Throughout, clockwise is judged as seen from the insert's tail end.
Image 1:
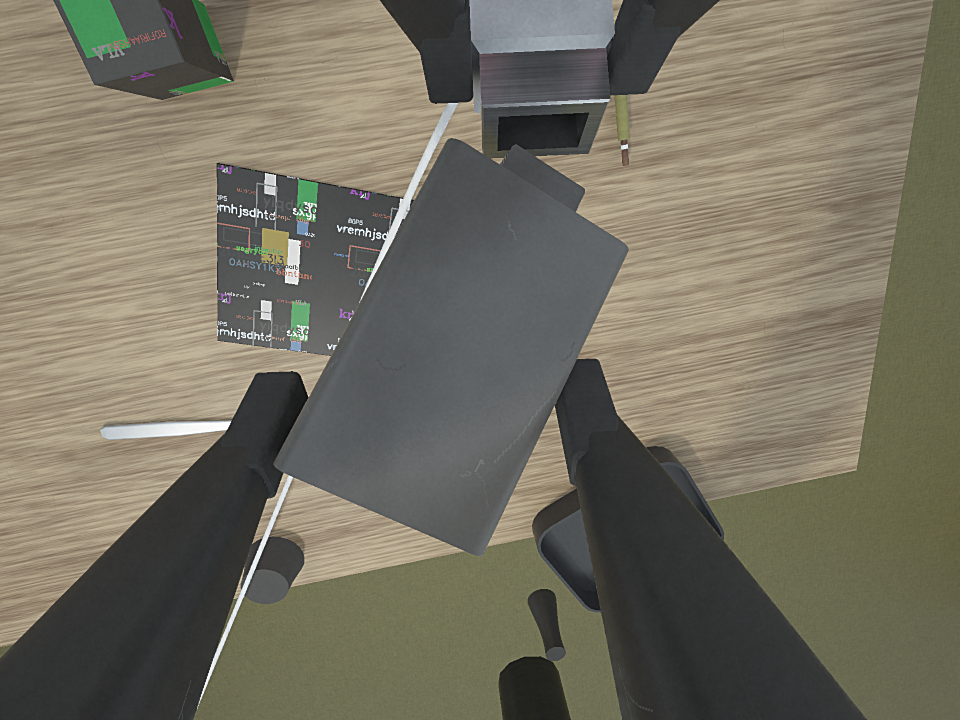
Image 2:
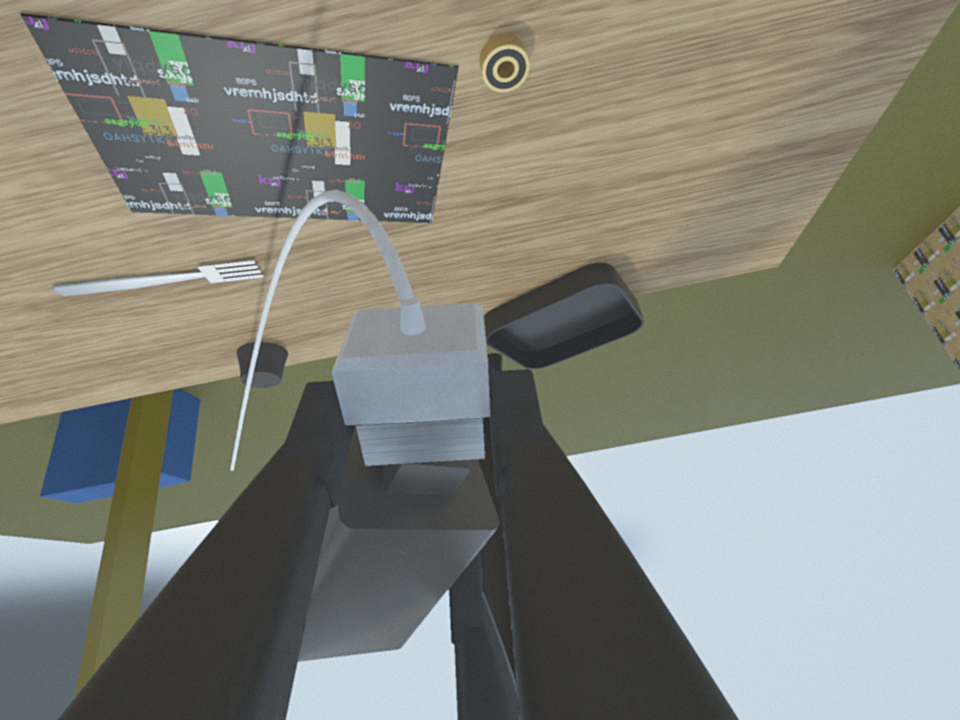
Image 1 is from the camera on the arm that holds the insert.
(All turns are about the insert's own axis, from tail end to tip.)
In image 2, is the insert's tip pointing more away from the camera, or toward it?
toward
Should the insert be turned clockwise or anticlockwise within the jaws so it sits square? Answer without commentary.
anticlockwise
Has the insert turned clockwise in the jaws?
yes
